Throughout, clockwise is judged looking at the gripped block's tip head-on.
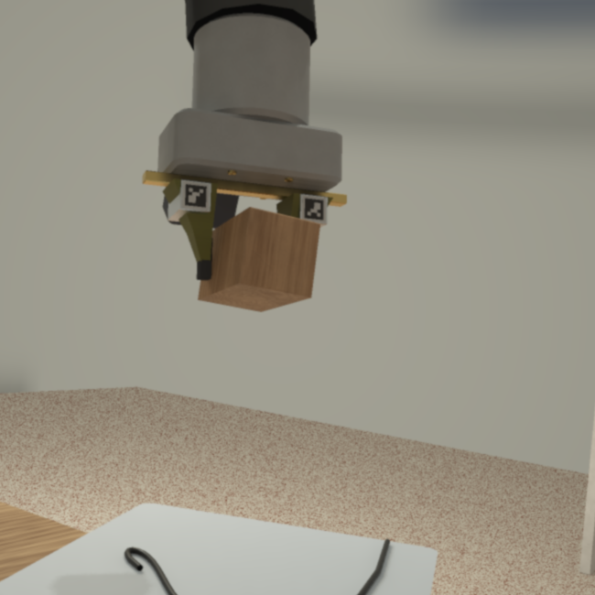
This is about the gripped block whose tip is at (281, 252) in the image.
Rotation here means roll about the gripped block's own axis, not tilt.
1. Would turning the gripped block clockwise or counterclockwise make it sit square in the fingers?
Counterclockwise
